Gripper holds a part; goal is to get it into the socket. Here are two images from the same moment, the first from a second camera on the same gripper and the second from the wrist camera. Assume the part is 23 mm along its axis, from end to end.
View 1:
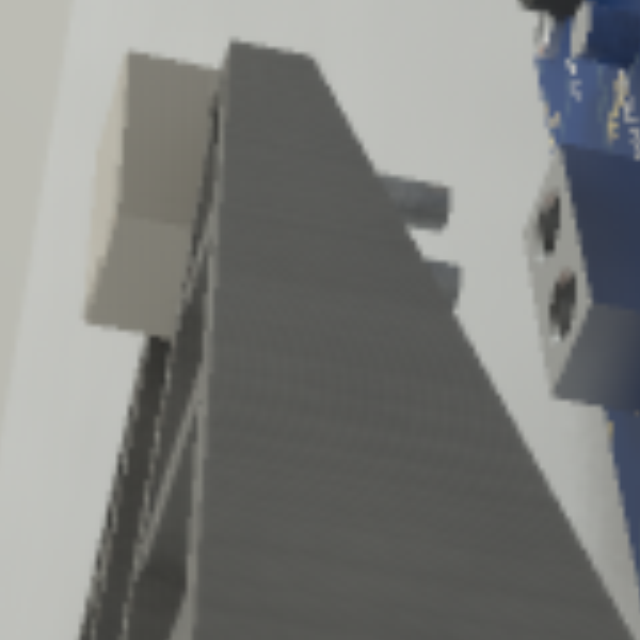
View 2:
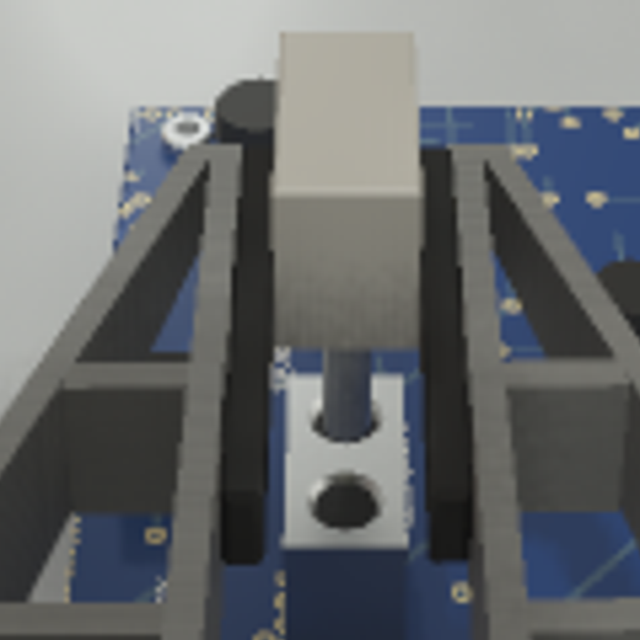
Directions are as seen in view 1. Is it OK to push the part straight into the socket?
Yes. It's lined up and straight, so slide it straight in.
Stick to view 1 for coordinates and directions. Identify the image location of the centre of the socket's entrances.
(554, 265)
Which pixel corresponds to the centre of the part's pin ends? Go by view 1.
(449, 248)
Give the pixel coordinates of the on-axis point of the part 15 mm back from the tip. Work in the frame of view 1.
(230, 205)
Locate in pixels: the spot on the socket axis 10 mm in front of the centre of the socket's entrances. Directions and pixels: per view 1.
(412, 237)
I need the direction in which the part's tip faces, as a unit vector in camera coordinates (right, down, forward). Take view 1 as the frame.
[0.97, 0.22, 0.14]
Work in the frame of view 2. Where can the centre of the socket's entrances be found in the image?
(345, 457)
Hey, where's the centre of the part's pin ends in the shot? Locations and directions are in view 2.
(346, 382)
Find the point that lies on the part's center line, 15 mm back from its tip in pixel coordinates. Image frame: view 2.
(346, 209)
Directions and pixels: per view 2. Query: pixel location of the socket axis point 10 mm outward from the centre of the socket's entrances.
(346, 349)
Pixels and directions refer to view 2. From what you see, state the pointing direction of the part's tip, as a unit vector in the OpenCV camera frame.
[-0.01, 0.88, 0.48]
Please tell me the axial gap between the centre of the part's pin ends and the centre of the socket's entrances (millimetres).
7.5
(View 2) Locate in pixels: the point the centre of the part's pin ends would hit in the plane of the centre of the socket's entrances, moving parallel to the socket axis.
(346, 462)
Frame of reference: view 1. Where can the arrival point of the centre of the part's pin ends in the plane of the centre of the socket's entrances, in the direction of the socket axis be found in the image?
(556, 269)
